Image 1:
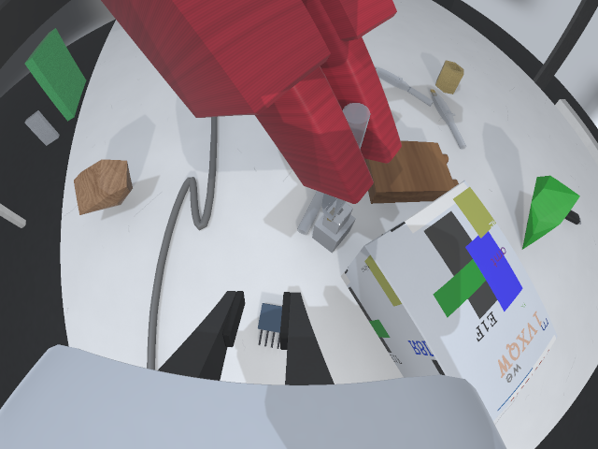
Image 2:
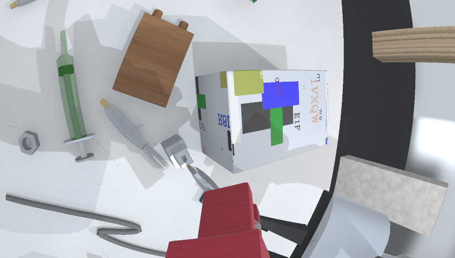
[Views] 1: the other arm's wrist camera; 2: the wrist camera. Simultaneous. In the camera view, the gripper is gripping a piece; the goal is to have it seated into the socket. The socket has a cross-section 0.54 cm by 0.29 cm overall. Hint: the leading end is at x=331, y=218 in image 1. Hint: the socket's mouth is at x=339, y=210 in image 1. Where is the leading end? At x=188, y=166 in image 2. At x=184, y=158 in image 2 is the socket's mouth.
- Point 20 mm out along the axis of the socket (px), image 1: x=345, y=190
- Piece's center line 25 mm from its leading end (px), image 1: x=336, y=198
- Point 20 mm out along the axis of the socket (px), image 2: x=193, y=167
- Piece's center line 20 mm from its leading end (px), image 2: x=200, y=178
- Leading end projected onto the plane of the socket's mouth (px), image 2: x=188, y=166
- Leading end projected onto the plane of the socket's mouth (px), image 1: x=331, y=219
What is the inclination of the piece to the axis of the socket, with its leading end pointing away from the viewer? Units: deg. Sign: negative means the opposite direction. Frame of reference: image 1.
6
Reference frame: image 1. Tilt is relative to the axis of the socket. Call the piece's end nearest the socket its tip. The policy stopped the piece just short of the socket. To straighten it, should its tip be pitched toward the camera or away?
Its tip should be pitched toward the camera.
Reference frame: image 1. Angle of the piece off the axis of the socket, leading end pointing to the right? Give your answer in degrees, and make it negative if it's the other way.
1
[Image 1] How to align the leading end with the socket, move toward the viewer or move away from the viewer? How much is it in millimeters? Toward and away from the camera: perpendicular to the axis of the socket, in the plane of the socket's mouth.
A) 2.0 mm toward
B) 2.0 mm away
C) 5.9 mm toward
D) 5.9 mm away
D
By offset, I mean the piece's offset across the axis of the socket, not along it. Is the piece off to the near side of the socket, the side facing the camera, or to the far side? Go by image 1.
near
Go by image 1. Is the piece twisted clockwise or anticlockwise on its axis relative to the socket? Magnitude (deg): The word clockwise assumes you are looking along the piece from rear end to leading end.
Can't tell exactly from this view: probably between 8° clockwise and 21° anticlockwise. A closer look or another angle would help.
